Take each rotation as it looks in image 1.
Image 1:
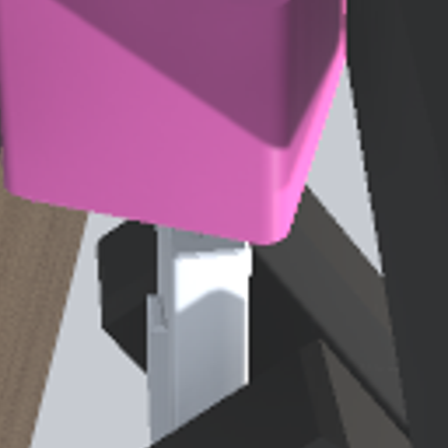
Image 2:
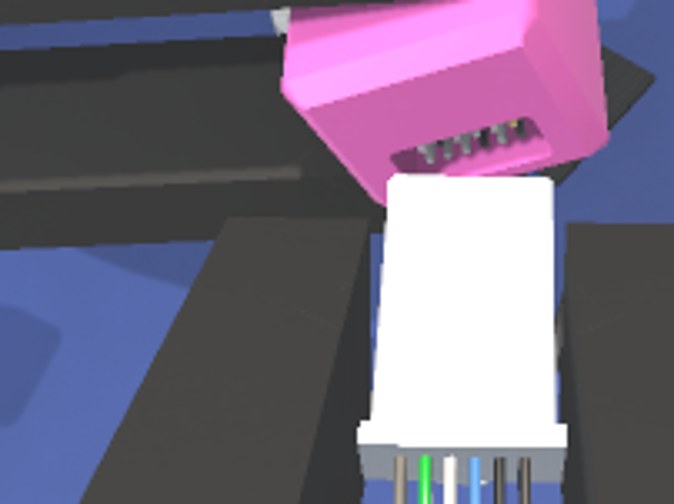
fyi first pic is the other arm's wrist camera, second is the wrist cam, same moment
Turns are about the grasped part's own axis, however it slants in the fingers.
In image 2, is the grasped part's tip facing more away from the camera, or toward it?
away
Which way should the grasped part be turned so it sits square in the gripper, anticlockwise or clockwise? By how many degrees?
clockwise, 0.4°
